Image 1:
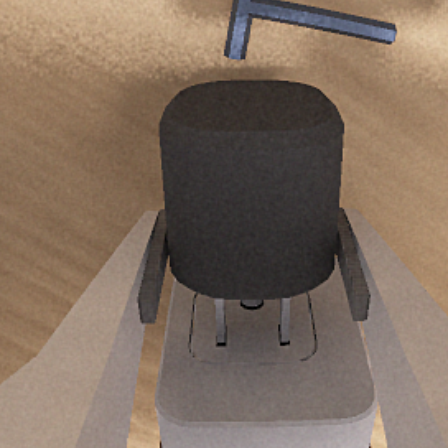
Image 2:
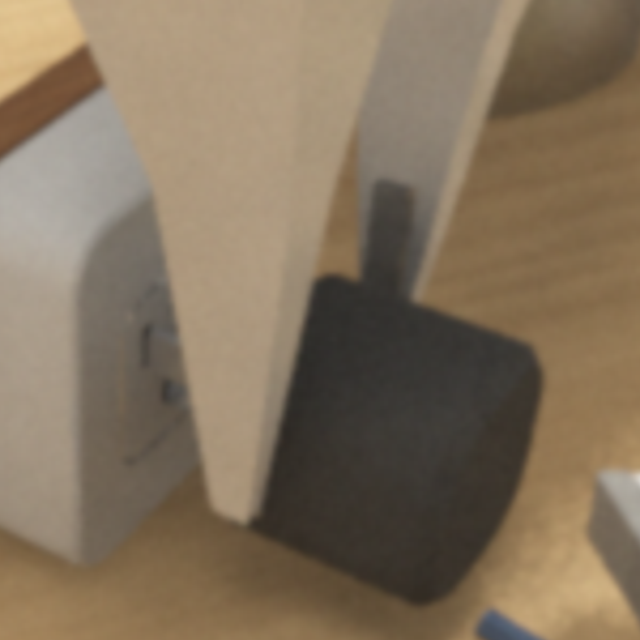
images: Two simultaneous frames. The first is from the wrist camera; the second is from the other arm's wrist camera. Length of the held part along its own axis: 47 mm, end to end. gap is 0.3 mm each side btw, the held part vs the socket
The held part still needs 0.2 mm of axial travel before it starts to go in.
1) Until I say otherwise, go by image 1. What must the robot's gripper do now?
It's lined up and straight, so push it straight in.

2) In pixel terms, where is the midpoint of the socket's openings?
(252,319)

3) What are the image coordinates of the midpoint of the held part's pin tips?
(252,318)

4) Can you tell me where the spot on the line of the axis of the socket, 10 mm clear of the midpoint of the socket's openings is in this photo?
(252,280)

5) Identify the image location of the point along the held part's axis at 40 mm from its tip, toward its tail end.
(251,139)

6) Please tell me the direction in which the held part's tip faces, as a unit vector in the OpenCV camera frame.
[0.01, 0.89, 0.46]

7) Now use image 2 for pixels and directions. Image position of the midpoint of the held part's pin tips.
(173,353)

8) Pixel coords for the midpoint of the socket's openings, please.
(172,352)

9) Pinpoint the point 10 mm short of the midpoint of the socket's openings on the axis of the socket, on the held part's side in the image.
(235,378)

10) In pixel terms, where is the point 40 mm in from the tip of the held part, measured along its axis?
(439,463)

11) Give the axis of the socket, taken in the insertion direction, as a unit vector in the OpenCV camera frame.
[-0.80, -0.38, 0.46]

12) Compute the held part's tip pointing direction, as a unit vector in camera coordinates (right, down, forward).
[-0.80, -0.38, 0.46]

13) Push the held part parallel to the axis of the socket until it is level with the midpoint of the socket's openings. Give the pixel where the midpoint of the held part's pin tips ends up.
(172,353)

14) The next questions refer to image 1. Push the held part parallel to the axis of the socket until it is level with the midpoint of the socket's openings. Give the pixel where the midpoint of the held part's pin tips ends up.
(252,318)
